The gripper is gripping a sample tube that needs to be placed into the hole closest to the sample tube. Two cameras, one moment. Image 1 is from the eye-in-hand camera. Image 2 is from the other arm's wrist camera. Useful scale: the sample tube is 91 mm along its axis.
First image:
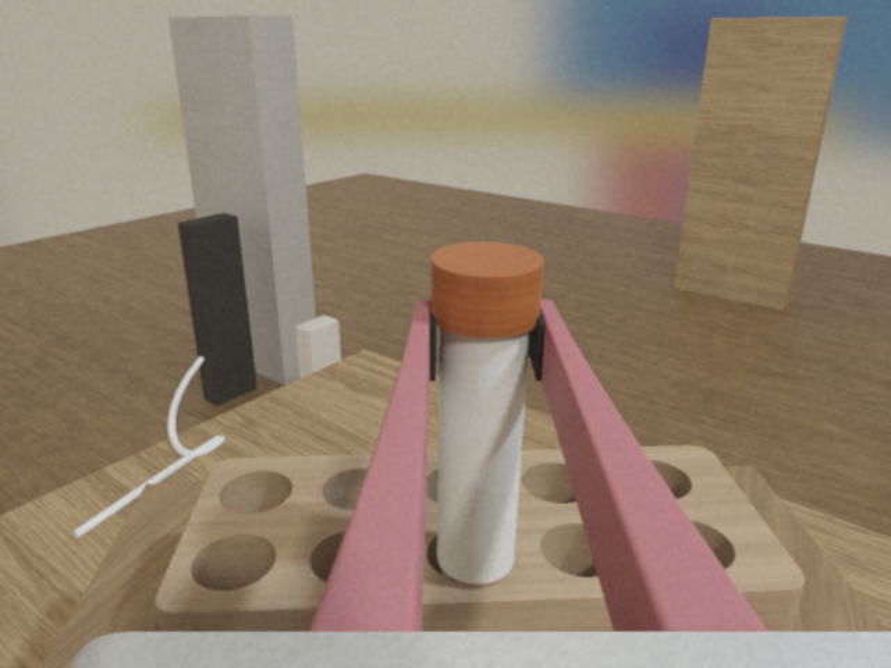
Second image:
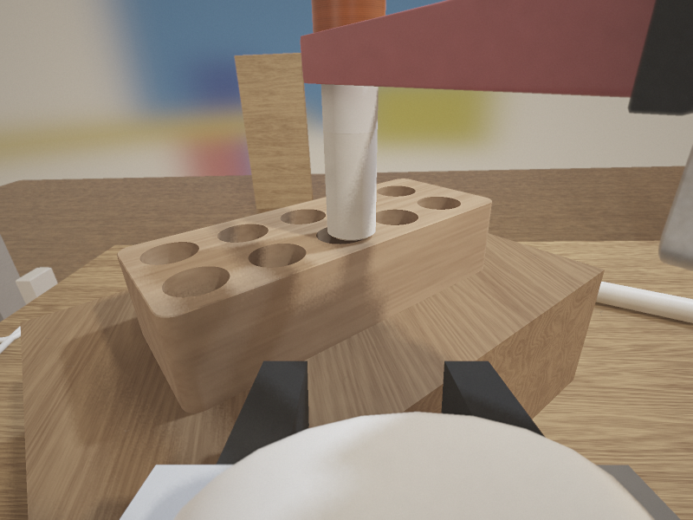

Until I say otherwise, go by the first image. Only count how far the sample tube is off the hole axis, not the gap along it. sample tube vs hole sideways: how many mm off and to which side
3 mm, right
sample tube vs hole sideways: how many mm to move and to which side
3 mm, left
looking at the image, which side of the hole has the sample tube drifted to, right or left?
right
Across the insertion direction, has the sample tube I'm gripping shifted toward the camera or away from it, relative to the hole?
It has shifted toward the camera.
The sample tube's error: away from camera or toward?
Toward the camera.
